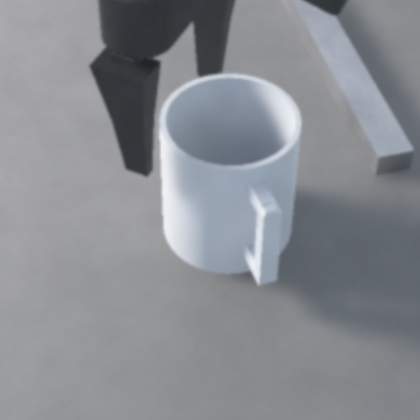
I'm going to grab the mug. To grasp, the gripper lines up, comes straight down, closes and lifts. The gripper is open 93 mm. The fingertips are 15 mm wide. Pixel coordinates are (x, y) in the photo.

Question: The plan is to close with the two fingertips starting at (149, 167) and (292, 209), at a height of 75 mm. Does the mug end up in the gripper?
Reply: Yes.
